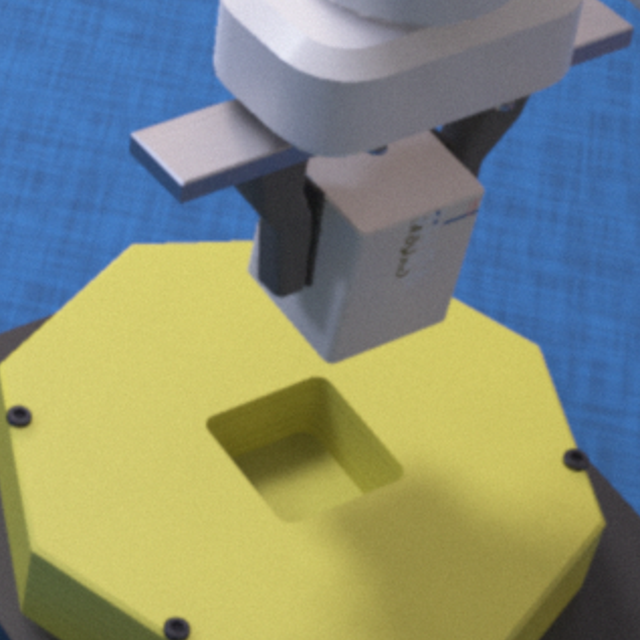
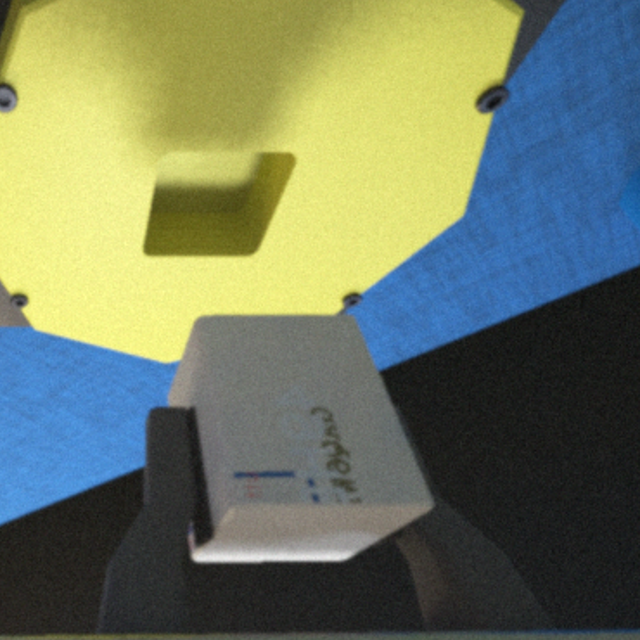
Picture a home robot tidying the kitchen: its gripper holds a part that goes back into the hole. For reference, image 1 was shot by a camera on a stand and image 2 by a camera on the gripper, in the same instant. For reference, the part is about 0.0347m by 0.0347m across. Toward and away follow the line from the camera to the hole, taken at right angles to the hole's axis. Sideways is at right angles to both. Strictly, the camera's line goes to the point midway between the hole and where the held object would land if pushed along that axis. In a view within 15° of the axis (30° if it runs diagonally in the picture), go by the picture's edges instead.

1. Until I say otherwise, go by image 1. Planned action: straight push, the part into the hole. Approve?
Yes. It's lined up and straight, so guide it straight in.
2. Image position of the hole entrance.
[304, 447]
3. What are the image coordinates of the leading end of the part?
[345, 295]
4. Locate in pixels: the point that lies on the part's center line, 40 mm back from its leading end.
[378, 171]
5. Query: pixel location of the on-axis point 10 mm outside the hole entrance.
[311, 421]
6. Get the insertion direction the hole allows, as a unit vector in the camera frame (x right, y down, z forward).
[-0.06, 0.71, 0.70]
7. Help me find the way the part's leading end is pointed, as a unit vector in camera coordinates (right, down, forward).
[-0.07, 0.71, 0.70]
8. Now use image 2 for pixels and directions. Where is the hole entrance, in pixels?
[213, 209]
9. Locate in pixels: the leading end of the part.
[251, 360]
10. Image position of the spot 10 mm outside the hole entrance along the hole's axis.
[219, 232]
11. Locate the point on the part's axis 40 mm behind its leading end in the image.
[295, 525]
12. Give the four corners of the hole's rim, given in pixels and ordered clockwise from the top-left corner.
[160, 151], [301, 152], [255, 257], [140, 257]
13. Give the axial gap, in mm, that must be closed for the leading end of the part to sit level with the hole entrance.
54.8 mm
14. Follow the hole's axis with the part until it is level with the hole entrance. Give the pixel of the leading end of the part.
[211, 209]
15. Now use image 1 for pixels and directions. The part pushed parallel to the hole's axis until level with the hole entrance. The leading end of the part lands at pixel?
[305, 447]
